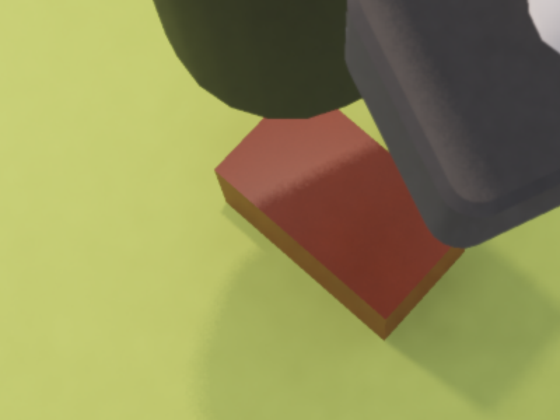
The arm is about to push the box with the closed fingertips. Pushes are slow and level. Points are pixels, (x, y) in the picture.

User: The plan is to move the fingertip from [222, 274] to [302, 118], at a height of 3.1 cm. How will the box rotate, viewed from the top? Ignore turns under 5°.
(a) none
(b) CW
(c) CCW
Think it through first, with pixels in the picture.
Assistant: In the picture, it goes mostly up.
The center of mass is at [343, 212]. Projected to the push's height, it's at [343, 204].
The push's line passes left of the center of mass.
Pushing up, left of the center of mass, turns it clockwise.
Answer: b
